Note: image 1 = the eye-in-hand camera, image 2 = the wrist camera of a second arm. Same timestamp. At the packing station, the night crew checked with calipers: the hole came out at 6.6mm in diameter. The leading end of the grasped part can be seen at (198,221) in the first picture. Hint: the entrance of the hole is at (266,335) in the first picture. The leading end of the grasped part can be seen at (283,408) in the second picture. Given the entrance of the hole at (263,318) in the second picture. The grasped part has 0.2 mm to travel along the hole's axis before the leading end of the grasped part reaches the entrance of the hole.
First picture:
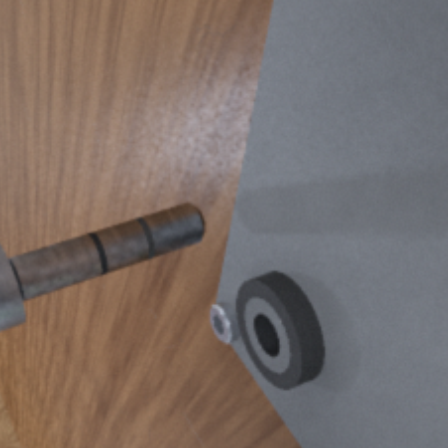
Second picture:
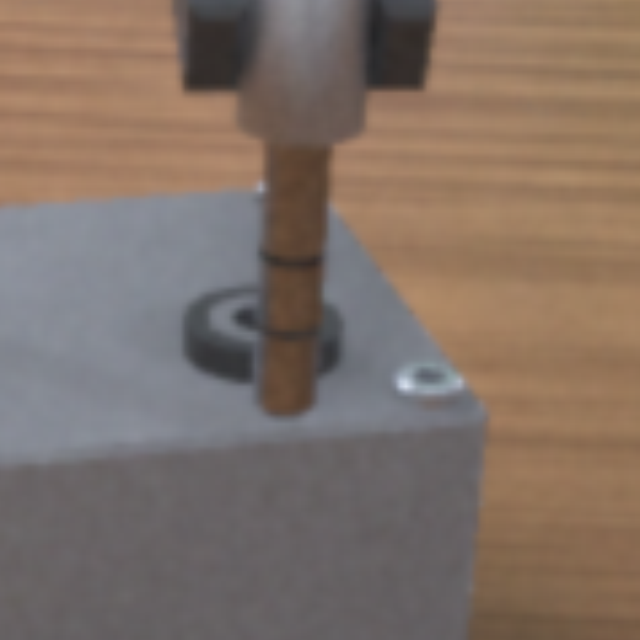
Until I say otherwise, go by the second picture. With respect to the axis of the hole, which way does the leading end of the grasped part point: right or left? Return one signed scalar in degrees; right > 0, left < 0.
0
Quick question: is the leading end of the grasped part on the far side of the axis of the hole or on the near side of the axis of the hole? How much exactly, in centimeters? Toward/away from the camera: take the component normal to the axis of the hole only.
Near side, 2.08 cm
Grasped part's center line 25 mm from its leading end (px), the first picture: (43,271)
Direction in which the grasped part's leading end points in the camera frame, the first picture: [0.89, -0.33, 0.31]
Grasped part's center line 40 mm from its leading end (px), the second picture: (305,21)
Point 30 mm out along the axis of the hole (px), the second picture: (278,45)
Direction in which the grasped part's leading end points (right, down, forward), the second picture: [-0.02, 0.87, 0.49]
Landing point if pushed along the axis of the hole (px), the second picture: (283,410)
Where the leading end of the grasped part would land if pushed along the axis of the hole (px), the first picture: (199,220)
